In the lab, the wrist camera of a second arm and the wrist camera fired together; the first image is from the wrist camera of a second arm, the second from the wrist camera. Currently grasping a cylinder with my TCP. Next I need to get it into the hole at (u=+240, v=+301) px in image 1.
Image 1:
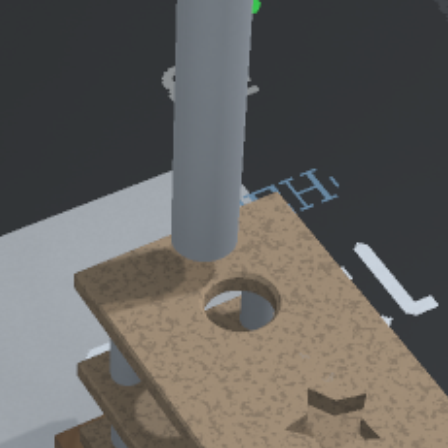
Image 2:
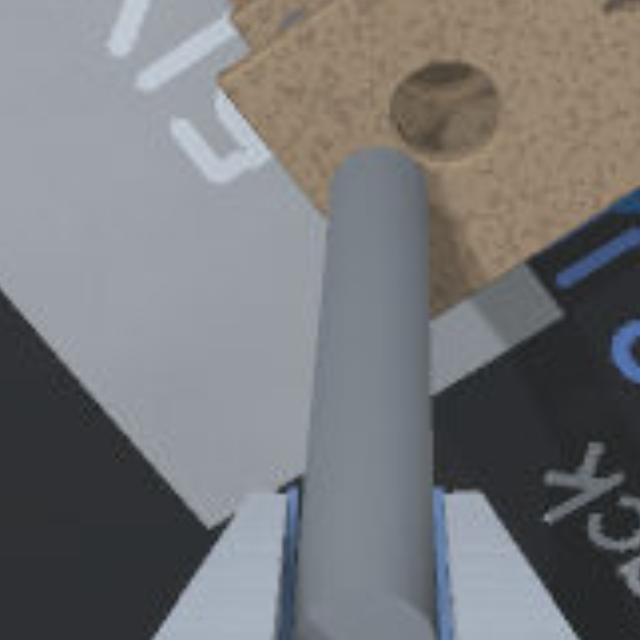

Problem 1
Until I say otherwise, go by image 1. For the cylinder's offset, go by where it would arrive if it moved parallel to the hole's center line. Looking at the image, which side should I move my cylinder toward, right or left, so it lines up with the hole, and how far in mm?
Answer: Right, 5.4 mm
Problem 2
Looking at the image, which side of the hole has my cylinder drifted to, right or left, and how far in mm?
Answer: Left, 5.4 mm
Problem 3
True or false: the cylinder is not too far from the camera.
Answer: False
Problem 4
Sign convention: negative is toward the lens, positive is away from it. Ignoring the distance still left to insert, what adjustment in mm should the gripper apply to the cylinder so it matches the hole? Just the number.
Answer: -6.9
